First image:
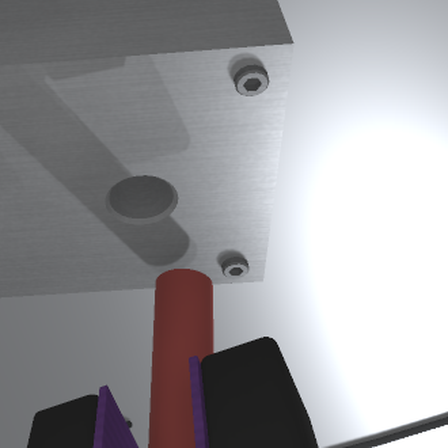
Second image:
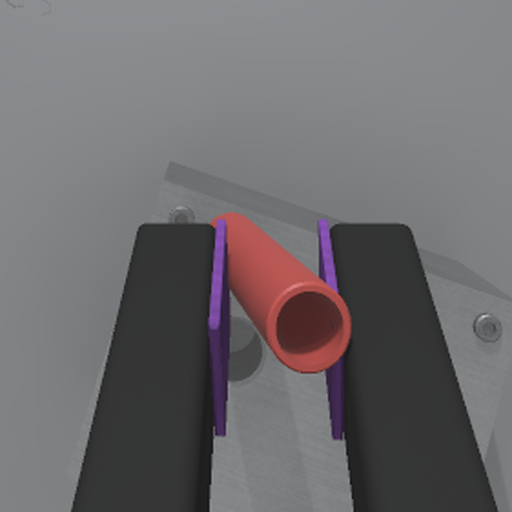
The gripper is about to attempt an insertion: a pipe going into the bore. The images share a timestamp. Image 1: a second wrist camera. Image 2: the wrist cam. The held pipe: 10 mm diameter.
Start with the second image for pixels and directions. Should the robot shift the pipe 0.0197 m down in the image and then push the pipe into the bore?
No. Swing the pipe's tail end 8° left, pivoting on its tip. Then make that move, and slide it straight in.
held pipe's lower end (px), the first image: (183, 284)
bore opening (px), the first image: (141, 200)
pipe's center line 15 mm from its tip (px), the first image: (182, 364)
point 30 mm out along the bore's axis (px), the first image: (158, 368)
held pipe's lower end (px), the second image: (231, 241)
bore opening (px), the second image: (233, 351)
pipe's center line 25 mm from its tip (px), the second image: (261, 274)
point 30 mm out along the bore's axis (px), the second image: (242, 424)
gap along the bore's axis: 0.0037 m
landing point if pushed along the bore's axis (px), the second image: (230, 237)
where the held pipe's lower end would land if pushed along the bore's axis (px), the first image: (181, 267)
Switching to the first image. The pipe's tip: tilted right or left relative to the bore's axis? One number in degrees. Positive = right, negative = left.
7
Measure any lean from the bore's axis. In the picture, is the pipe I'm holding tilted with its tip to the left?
No
